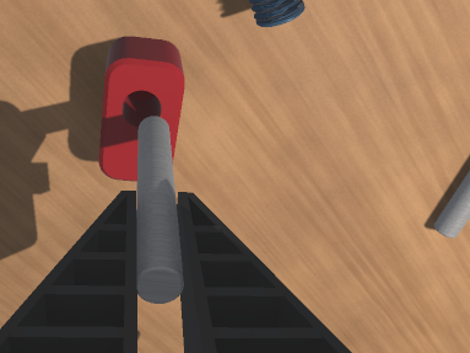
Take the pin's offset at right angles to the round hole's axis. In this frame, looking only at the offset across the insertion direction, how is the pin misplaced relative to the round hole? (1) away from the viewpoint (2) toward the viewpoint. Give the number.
1
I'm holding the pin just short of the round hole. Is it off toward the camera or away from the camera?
It's off away from the camera.
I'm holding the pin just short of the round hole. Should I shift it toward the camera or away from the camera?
I should shift it toward the camera.
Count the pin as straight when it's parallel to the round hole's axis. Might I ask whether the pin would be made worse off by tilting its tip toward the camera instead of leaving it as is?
No
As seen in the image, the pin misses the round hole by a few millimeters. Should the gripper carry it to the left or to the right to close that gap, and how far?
To the left, 4.0 mm
